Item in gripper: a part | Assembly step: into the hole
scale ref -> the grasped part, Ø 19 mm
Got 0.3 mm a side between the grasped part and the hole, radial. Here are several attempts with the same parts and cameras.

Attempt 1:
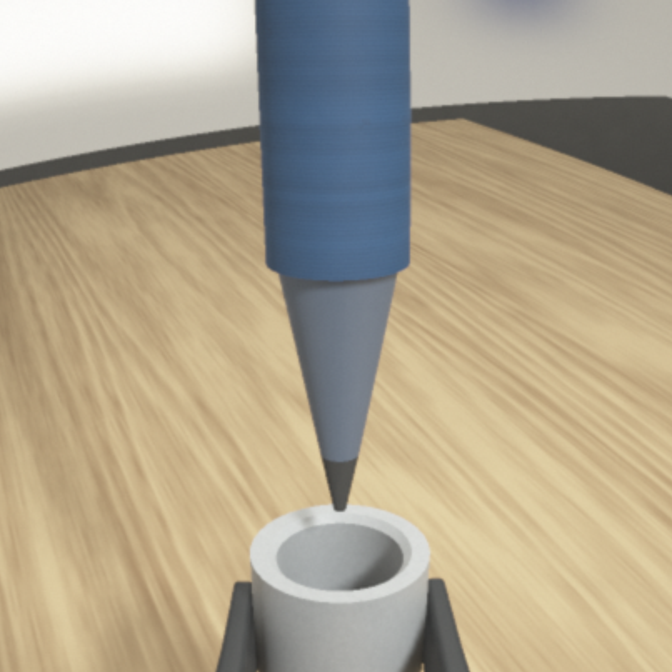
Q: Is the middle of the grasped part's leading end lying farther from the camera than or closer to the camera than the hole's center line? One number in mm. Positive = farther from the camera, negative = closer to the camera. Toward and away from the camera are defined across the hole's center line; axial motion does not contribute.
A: 0.0
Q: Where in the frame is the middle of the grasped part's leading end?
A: (339, 509)
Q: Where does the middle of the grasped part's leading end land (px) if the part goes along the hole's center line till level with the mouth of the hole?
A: (339, 549)
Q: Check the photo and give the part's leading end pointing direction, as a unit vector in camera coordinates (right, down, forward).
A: [0.04, 0.87, 0.49]

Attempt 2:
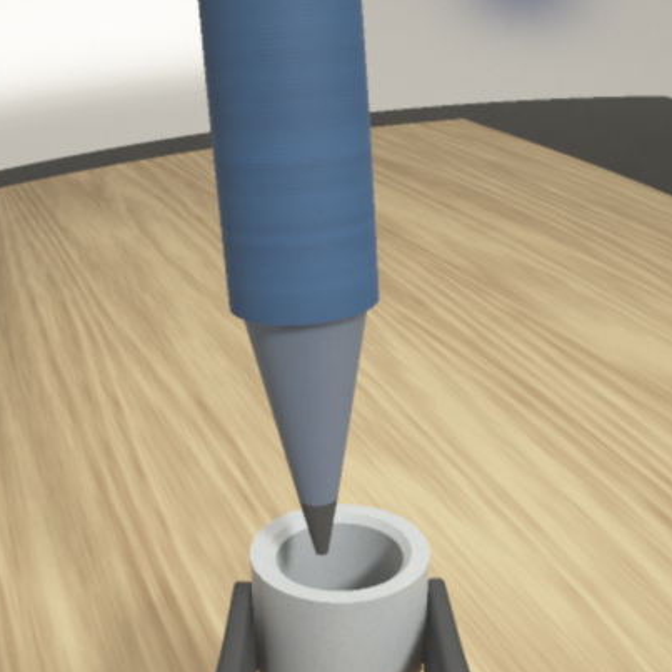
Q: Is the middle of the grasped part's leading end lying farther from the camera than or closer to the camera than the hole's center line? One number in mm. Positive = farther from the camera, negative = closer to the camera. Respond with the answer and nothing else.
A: -6.4
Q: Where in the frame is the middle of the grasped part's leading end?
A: (321, 551)
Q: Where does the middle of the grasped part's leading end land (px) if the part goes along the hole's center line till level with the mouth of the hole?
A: (322, 573)
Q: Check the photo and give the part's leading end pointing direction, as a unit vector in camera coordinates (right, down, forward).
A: [0.08, 0.87, 0.49]

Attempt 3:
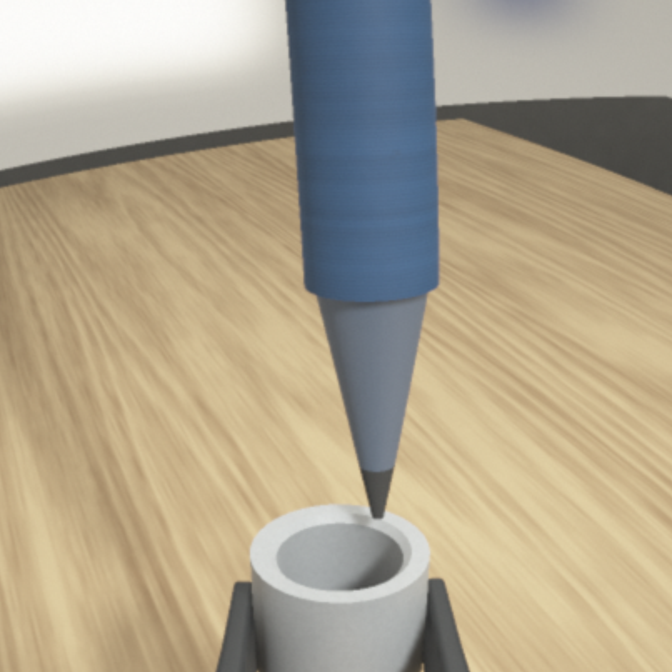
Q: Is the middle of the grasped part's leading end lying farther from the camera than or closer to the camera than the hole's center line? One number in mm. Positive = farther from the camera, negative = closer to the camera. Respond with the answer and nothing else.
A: 5.8
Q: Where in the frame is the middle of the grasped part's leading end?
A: (377, 516)
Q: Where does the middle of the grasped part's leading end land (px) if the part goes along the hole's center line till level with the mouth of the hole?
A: (377, 529)
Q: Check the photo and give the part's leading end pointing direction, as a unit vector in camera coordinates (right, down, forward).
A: [0.07, 0.88, 0.48]

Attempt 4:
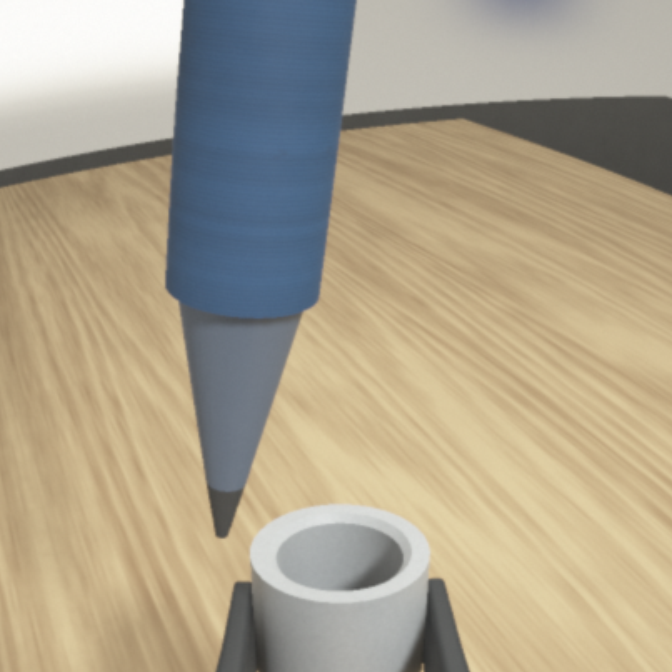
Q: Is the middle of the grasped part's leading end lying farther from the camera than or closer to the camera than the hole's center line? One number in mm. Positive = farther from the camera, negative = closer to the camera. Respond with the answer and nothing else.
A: -5.5
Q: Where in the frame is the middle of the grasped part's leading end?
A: (221, 534)
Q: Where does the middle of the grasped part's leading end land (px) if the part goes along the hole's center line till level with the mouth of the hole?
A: (224, 574)
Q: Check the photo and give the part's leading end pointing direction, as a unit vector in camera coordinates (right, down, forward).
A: [-0.10, 0.82, 0.56]

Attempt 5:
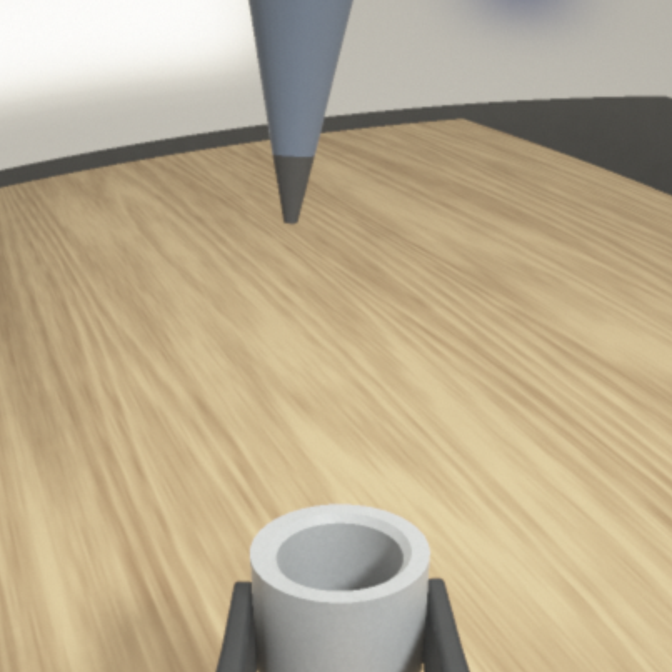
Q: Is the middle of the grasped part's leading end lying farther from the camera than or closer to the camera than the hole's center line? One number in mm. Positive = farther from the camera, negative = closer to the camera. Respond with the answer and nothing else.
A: 5.2
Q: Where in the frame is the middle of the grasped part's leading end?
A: (290, 222)
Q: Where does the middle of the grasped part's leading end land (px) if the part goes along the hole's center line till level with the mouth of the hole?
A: (300, 532)
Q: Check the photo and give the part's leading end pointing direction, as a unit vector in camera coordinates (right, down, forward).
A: [-0.04, 0.89, 0.45]
